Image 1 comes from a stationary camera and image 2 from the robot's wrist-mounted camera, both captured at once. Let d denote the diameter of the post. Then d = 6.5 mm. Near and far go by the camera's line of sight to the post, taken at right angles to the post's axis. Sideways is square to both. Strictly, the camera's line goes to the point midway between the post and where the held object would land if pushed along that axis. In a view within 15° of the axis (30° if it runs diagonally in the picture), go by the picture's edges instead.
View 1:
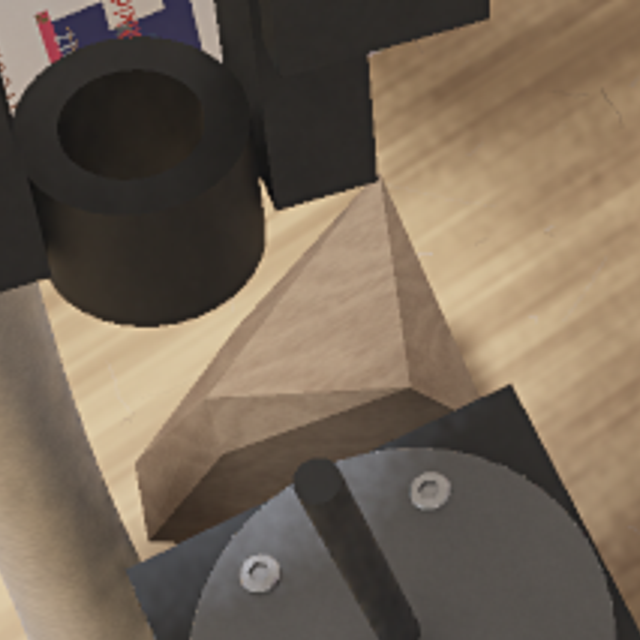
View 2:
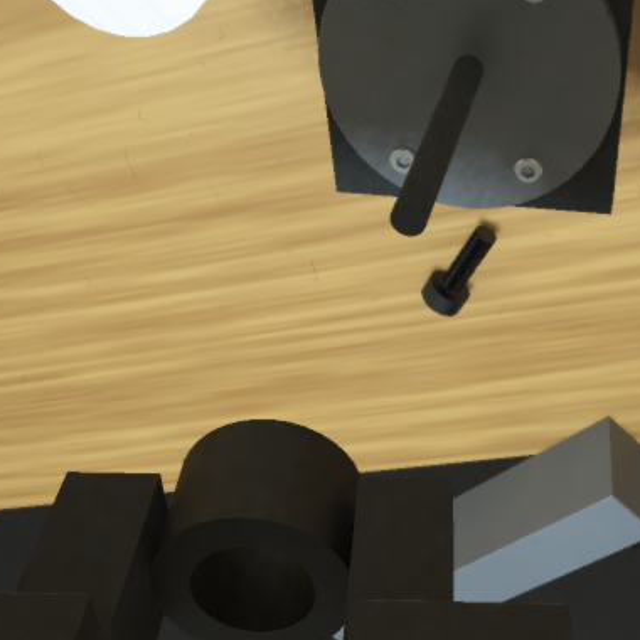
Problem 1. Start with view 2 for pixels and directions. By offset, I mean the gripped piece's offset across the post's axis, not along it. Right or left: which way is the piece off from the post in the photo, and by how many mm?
Left, 3.3 mm
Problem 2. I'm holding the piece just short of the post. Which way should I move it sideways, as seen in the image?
Right.
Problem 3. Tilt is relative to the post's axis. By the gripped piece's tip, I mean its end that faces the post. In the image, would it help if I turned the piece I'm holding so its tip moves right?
Yes
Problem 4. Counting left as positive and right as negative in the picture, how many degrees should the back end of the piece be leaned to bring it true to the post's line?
8°
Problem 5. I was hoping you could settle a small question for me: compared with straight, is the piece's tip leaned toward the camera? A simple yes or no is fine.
No
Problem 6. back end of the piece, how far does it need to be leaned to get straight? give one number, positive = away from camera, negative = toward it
+11°
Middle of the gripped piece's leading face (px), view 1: (153, 240)
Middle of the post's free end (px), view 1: (317, 480)
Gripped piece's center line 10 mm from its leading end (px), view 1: (141, 175)
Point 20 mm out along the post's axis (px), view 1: (280, 413)
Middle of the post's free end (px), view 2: (408, 220)
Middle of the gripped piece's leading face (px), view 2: (272, 489)
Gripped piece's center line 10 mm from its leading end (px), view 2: (262, 544)
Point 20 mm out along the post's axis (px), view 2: (379, 292)
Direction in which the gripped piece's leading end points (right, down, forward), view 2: [0.03, -0.64, 0.77]
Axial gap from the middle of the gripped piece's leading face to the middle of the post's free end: 63.5 mm
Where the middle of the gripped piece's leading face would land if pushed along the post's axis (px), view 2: (390, 213)
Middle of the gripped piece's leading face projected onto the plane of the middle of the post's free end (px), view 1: (291, 484)
